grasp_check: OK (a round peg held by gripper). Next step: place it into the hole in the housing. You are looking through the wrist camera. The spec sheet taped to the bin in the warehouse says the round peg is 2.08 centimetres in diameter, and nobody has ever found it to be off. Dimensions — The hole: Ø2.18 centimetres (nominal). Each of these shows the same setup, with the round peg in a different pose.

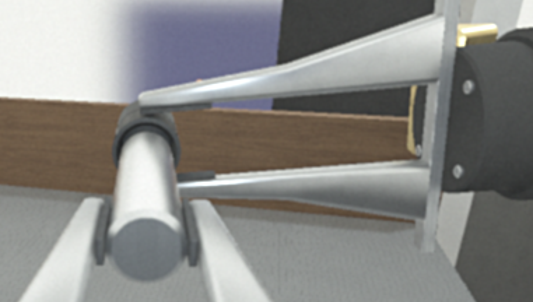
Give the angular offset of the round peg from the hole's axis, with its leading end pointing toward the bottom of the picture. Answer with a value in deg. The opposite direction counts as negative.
0
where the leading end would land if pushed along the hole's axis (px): [146, 152]

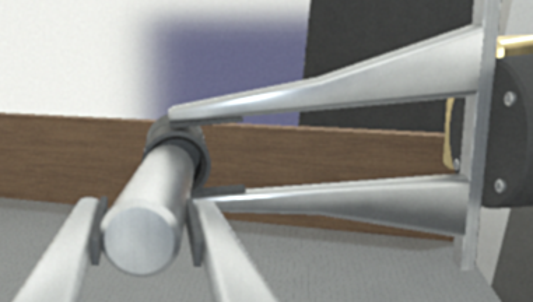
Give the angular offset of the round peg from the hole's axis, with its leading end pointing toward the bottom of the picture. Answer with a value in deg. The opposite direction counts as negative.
3
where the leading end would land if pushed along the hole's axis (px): [168, 166]

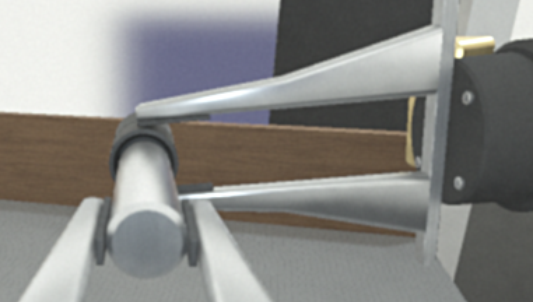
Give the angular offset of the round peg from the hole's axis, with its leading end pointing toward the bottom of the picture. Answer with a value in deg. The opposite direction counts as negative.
2
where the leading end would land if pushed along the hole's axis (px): [144, 164]

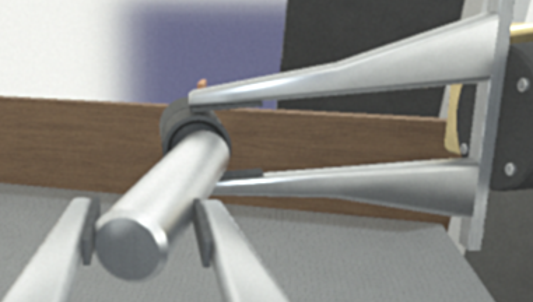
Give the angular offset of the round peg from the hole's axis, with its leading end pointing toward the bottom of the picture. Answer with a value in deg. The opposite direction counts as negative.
-1
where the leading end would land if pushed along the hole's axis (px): [201, 148]

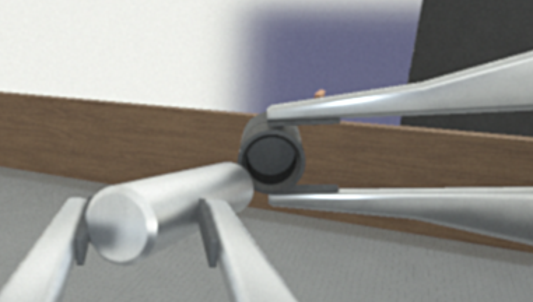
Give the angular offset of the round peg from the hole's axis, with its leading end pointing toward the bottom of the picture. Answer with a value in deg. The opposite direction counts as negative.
9
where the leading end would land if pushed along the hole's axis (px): [233, 170]

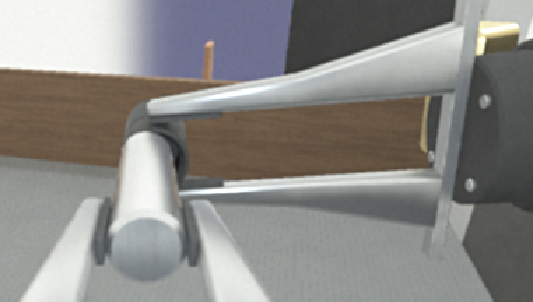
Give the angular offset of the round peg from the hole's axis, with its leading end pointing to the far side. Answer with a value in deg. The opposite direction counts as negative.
4
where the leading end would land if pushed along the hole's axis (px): [146, 153]
